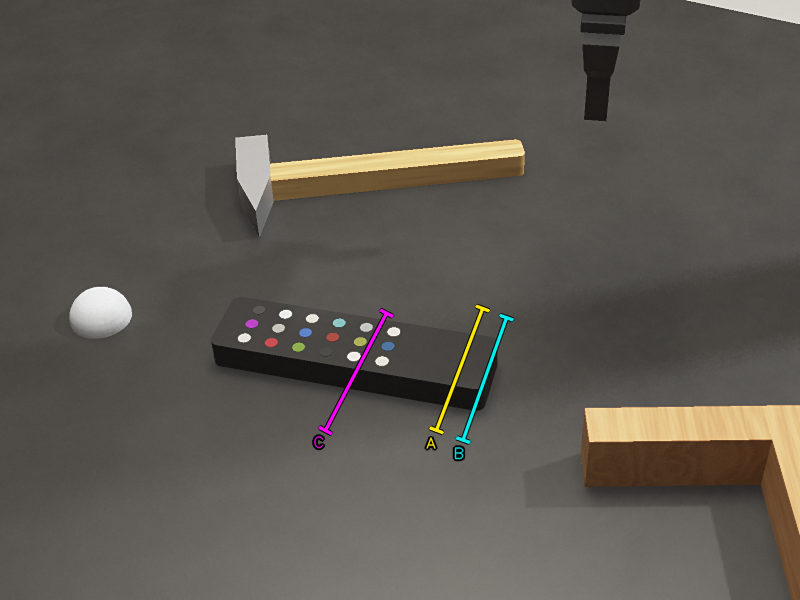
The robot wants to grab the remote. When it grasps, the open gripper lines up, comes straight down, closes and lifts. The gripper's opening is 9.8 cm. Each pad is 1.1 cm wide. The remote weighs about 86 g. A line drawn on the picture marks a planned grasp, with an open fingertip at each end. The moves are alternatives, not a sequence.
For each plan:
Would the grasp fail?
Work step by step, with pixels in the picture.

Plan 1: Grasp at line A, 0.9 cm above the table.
Open fingertips: [436, 430] and [482, 308]
Way in: clear.
The fingers overlap it by 0.8 cm from their tips.
Width at the pads: 4.1 cm
Once gripped, the pads press on it head-on.
Weight: about 86 g
Center of mass: [354, 351], 6.1 cm horizontally from the middle of where it's gripped
The pads can hold that.
Answer: No

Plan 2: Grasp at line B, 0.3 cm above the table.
Open fingertips: [463, 440] and [506, 317]
Way in: clear.
The fingers overlap it by 1.3 cm from their tips.
Width at the pads: 4.1 cm
Once gripped, the pads press on it head-on.
Weight: about 86 g
Center of mass: [354, 351], 7.6 cm horizontally from the middle of where it's gripped
The pads can hold that.
Answer: No
